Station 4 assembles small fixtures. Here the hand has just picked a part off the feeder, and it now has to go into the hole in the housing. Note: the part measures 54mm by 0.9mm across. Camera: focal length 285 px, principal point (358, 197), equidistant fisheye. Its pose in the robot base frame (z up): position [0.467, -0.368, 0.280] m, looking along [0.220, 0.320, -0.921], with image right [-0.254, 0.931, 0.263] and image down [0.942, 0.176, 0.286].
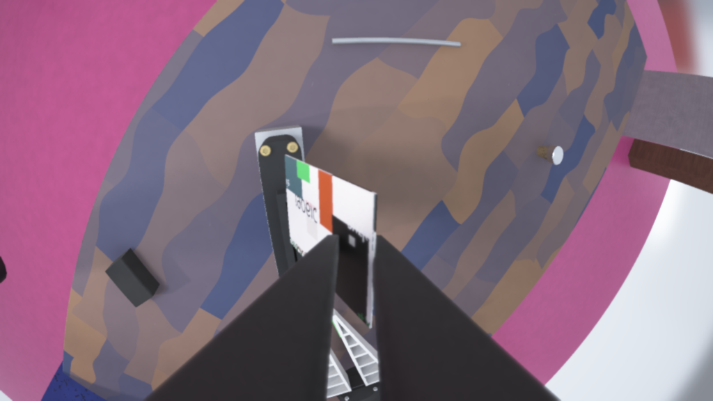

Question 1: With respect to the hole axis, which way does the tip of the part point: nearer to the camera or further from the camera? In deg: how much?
1° nearer
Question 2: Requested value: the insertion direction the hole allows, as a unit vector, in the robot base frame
[0.00, 0.00, -1.00]
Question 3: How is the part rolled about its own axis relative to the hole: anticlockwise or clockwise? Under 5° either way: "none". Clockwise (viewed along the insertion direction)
none
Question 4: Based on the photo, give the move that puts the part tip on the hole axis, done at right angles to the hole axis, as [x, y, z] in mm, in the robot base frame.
[29.9, 9.4, 0.0]
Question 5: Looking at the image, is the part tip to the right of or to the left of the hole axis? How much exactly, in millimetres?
0.2 mm left
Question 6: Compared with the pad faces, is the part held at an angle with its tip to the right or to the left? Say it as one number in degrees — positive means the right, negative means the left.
-32
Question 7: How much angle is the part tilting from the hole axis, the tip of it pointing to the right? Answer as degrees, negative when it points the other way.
-17
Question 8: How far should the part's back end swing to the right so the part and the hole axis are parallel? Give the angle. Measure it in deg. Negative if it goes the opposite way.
-17
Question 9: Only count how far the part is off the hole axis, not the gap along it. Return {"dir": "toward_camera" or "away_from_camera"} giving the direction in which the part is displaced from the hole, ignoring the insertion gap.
{"dir": "toward_camera"}
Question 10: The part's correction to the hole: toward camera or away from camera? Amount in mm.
Away from camera, 31.3 mm.
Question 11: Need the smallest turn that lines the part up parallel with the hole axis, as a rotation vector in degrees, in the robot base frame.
[17, 4, 0]
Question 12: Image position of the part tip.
(287, 200)
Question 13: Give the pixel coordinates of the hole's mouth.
(293, 241)
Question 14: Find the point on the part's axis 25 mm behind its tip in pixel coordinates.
(303, 214)
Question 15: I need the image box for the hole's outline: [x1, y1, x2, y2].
[285, 202, 300, 275]
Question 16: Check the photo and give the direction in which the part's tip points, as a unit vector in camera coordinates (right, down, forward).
[-0.54, -0.27, 0.80]
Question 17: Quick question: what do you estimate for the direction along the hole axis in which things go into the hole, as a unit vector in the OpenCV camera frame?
[-0.26, -0.29, 0.92]
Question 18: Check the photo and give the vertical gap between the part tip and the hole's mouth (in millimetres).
10.6
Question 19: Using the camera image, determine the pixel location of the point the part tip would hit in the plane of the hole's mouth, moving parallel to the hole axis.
(287, 195)
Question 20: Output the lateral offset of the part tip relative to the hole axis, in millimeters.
31.3
